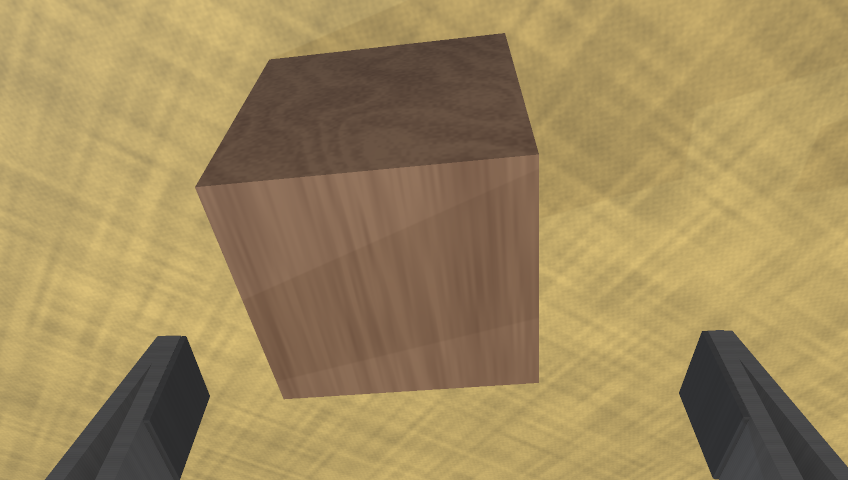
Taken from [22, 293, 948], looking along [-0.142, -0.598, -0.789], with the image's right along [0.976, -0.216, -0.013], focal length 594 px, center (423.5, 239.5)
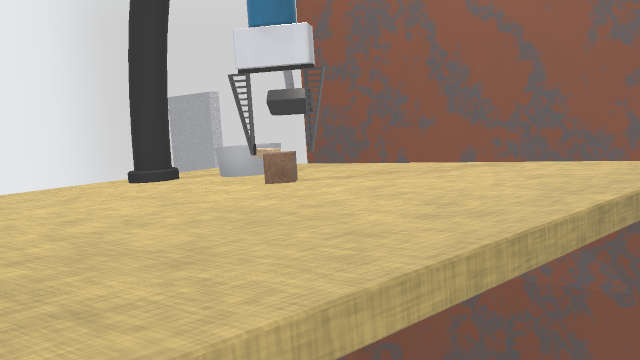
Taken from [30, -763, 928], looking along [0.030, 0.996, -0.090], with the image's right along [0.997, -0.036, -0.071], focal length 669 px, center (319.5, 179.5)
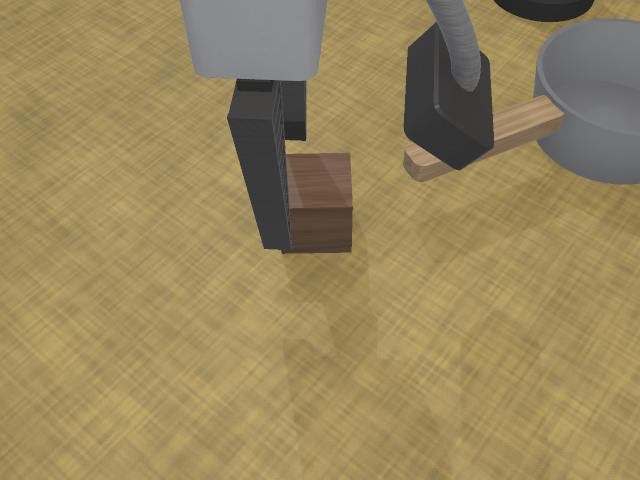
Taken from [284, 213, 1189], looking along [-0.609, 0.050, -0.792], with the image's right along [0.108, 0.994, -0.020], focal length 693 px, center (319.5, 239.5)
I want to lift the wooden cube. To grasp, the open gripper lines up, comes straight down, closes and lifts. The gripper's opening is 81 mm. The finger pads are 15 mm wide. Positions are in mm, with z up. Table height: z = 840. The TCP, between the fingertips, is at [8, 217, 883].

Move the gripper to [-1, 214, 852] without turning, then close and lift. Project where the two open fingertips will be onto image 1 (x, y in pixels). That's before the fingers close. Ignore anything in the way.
[216, 269] and [597, 264]

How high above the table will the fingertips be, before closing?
12 mm

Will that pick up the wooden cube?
Yes.

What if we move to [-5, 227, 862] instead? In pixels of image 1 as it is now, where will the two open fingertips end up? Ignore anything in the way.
[147, 255] and [579, 249]

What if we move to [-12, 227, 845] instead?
[148, 207] and [531, 201]

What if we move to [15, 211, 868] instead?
[273, 317] and [700, 313]

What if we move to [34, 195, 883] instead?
[384, 426] and [833, 424]

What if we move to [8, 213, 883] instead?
[209, 381] and [688, 378]
